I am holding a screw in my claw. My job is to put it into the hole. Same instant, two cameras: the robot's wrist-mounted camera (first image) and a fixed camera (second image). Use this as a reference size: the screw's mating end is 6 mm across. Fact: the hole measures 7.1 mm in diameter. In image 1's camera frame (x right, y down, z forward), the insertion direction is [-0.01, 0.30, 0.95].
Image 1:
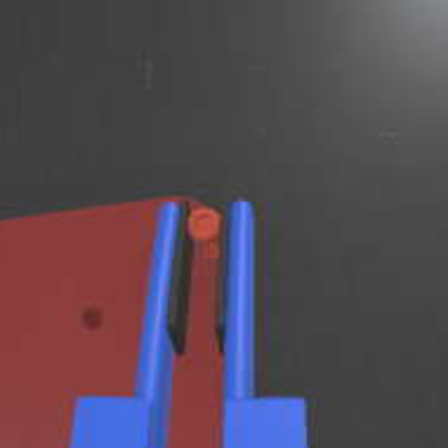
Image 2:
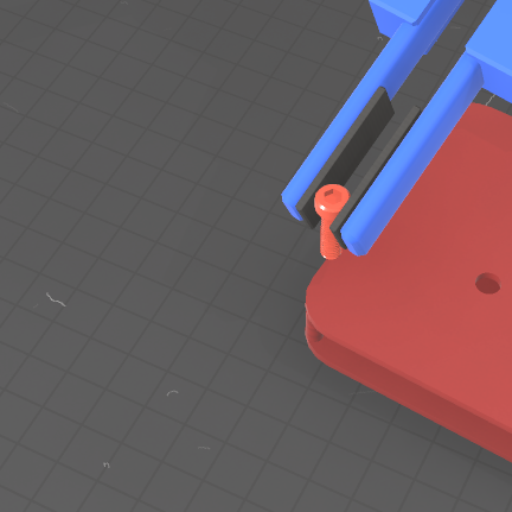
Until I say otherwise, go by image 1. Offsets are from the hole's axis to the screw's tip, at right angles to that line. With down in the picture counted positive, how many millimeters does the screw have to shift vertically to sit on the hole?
21.1 mm
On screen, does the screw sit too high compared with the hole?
Yes
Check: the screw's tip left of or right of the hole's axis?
right
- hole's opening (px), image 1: [92, 318]
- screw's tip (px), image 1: [213, 249]
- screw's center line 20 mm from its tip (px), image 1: [205, 228]
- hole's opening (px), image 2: [488, 283]
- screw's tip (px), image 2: [331, 251]
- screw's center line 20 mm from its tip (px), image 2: [332, 205]
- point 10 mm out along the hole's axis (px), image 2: [492, 261]
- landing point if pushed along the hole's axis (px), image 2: [330, 260]
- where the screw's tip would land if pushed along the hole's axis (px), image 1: [215, 253]
